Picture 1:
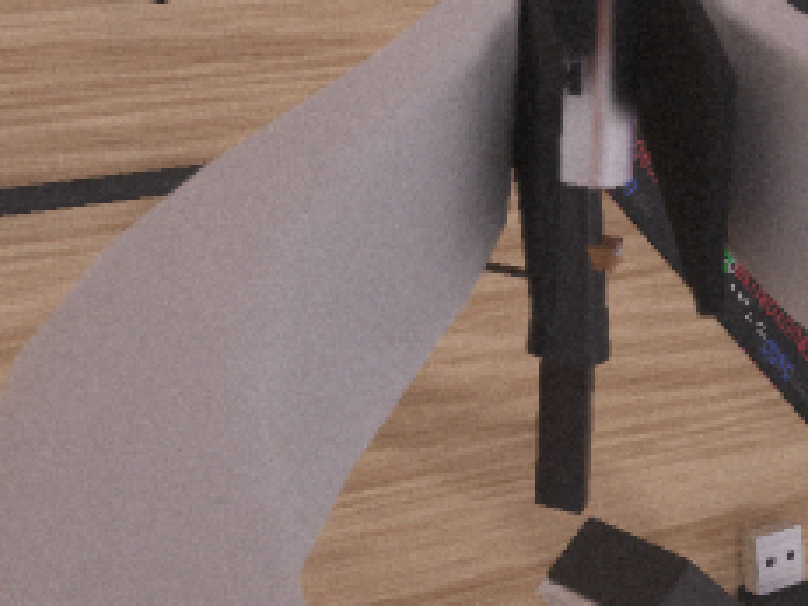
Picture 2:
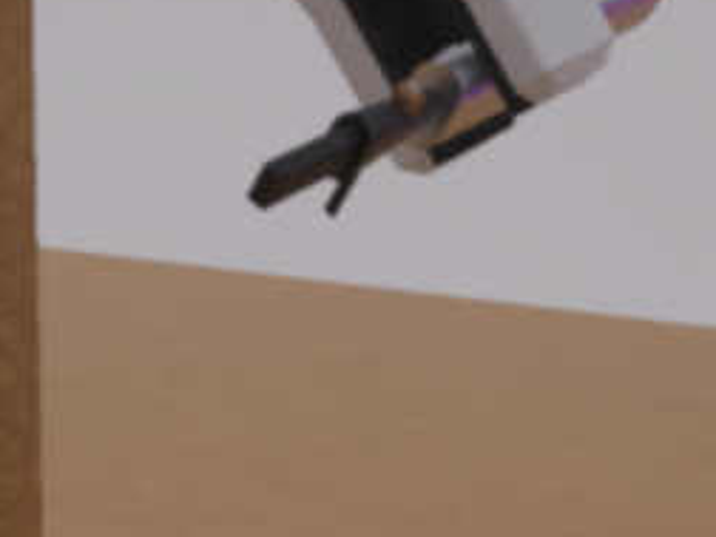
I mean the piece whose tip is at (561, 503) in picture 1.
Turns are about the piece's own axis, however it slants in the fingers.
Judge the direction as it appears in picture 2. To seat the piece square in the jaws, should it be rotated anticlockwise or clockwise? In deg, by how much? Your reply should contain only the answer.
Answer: 23° clockwise
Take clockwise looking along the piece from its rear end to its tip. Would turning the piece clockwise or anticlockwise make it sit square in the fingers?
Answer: Anticlockwise
